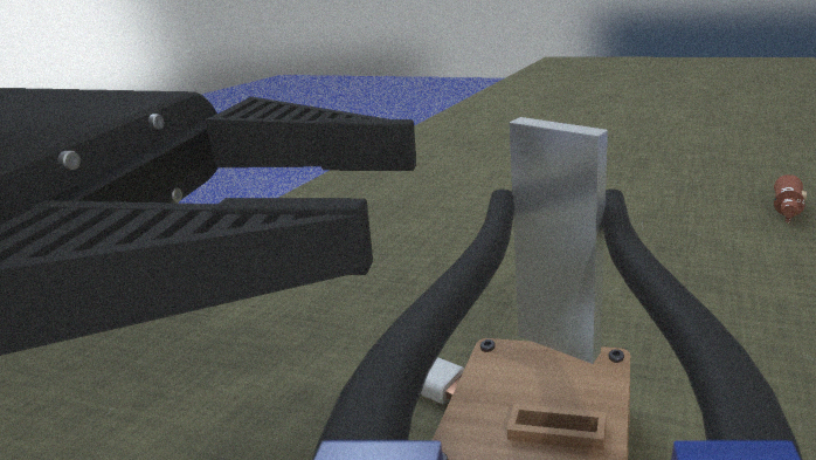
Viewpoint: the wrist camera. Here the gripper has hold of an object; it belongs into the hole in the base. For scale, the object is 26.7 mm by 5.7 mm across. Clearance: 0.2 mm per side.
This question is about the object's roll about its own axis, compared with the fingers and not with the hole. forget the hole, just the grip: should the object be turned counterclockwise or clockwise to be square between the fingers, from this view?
counterclockwise

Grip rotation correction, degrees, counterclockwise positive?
+29°

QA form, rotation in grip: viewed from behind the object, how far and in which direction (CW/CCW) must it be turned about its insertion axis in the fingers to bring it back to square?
29° CCW

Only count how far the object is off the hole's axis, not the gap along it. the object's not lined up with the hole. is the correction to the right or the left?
to the left

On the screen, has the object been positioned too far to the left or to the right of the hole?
It has been positioned too far to the right.

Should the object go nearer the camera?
Yes

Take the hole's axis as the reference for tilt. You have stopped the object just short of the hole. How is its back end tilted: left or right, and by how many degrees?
Right, 2°

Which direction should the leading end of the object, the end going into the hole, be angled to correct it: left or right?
right

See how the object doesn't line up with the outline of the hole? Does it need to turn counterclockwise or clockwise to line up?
counterclockwise

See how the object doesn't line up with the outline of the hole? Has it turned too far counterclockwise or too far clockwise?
clockwise
